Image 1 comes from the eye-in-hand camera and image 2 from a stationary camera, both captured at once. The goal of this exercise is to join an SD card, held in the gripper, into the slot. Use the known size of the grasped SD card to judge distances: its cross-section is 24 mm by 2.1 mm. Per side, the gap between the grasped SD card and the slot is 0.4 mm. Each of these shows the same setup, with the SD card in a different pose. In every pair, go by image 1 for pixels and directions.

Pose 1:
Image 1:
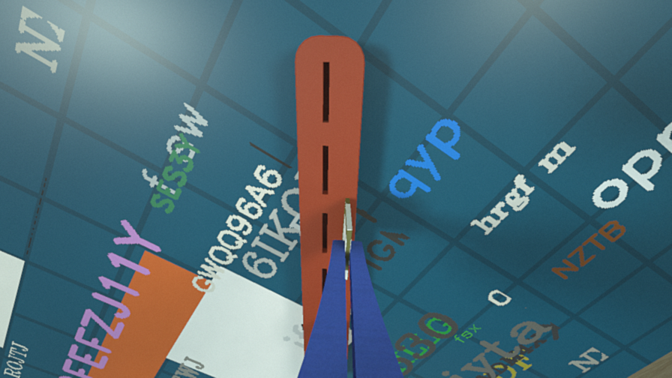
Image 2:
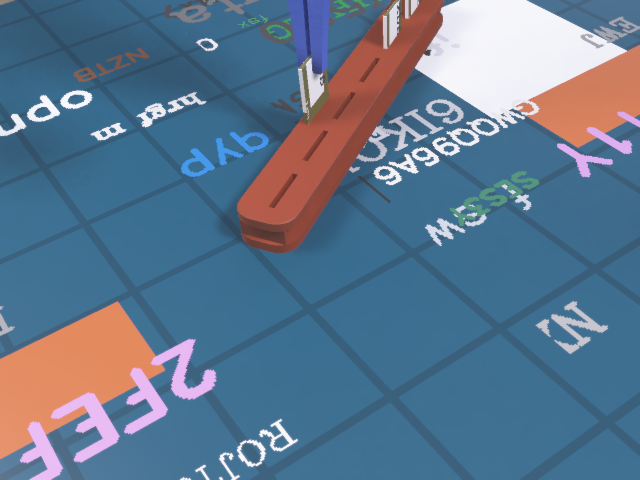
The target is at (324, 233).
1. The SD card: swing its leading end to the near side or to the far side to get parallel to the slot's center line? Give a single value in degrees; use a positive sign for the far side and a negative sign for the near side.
-3

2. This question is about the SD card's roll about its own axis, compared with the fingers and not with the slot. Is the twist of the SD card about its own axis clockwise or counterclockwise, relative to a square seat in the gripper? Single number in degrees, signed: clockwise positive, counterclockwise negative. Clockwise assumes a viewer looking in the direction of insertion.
0
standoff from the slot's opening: 1 mm

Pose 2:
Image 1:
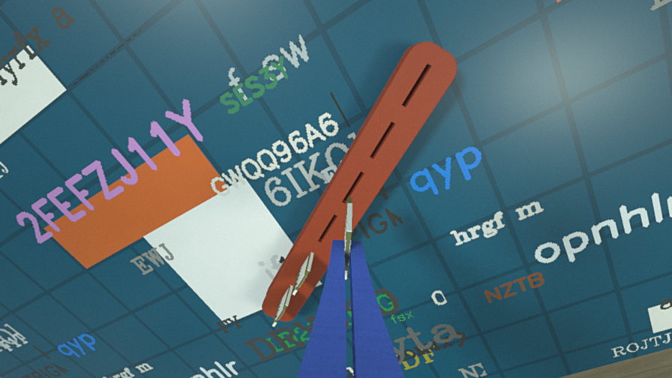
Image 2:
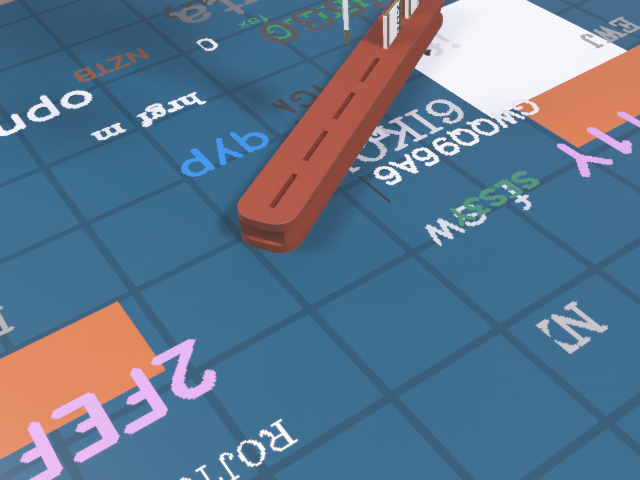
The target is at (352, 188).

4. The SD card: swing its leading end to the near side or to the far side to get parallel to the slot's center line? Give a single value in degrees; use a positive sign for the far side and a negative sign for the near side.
0

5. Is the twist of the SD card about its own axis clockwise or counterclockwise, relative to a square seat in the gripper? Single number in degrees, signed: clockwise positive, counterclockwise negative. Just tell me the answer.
0
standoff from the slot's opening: 42 mm

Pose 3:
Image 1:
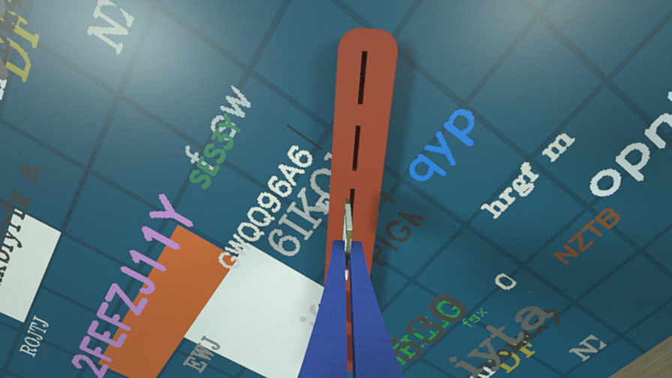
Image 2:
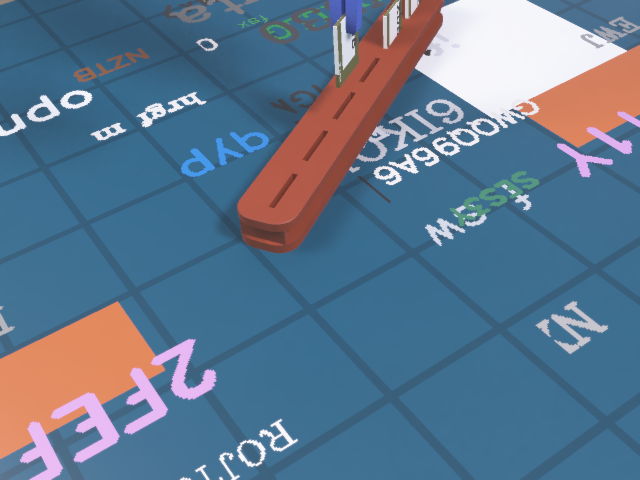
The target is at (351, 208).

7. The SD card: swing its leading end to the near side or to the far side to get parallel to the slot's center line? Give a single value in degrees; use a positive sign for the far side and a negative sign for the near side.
0

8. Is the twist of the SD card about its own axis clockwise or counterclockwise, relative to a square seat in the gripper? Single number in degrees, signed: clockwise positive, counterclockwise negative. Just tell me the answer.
0
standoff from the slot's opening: 20 mm

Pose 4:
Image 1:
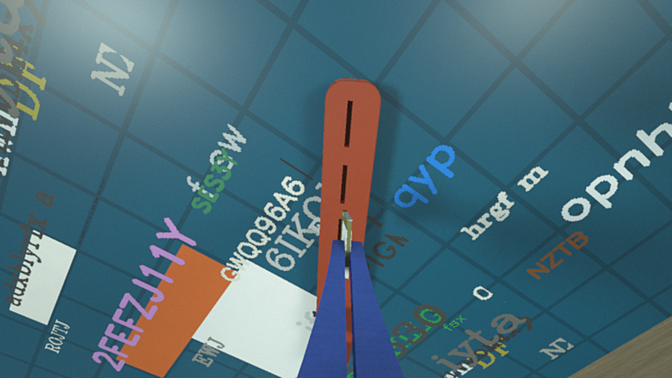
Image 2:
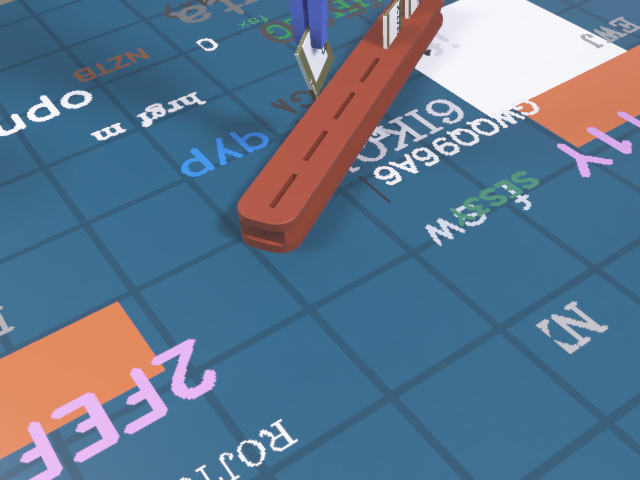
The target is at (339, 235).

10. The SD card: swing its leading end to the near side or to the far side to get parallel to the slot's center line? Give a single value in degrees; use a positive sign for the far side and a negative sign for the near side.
-22

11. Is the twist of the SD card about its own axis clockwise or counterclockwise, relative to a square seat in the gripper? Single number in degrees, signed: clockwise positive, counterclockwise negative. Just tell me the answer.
0
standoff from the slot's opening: 28 mm

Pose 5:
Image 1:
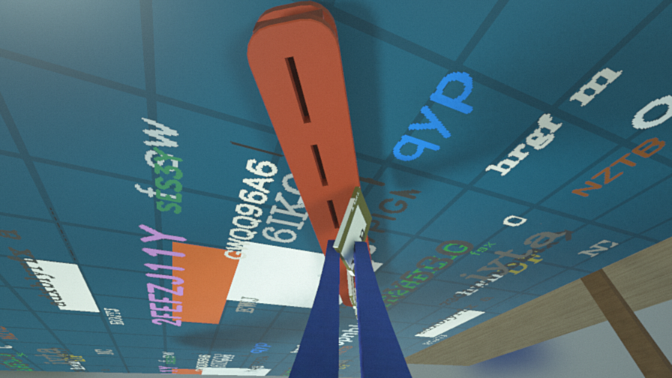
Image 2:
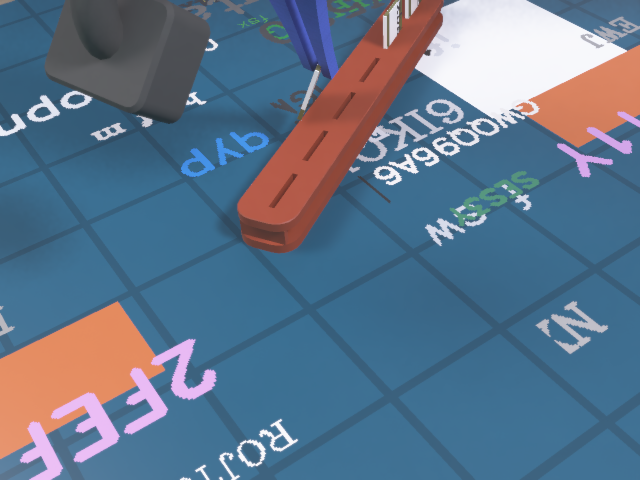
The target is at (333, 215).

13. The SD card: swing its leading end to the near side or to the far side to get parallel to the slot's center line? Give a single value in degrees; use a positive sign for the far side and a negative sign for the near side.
+2

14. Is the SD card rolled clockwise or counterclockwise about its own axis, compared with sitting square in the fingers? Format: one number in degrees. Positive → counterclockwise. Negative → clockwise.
+23
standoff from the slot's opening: 3 mm
